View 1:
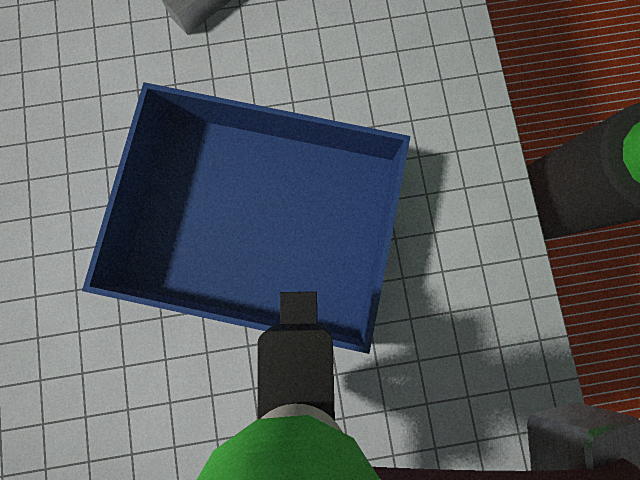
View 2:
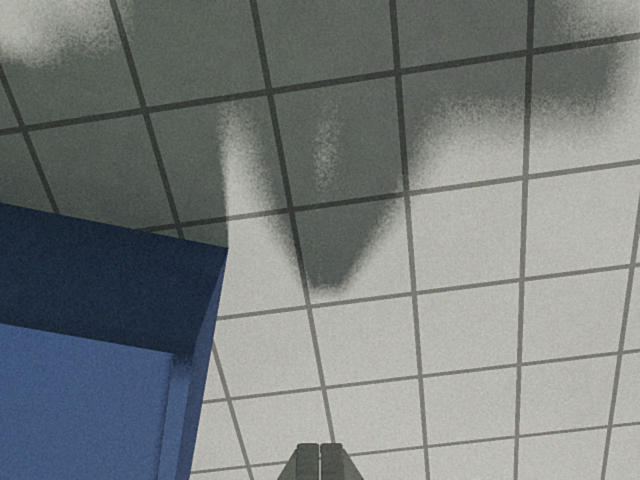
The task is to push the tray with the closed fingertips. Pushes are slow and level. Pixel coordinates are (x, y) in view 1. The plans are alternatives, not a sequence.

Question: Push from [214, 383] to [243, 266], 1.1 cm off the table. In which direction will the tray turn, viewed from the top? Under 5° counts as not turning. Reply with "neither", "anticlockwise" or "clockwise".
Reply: neither

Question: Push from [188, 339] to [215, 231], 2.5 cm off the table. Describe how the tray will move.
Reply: It slides, and turns clockwise by about 15° (seen from above).

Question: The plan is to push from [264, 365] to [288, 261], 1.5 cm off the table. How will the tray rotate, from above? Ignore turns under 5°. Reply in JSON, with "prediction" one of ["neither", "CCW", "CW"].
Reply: {"prediction": "CCW"}

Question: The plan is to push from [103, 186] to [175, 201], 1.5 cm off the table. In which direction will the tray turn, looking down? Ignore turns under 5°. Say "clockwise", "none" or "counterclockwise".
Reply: none

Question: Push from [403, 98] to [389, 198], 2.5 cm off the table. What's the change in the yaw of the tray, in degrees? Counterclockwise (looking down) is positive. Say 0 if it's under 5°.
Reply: -19

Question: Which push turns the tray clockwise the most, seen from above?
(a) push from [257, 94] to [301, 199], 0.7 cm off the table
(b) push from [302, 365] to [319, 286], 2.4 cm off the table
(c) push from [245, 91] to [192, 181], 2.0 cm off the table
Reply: (a)

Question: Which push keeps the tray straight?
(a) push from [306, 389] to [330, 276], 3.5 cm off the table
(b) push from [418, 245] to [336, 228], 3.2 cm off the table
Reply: (b)
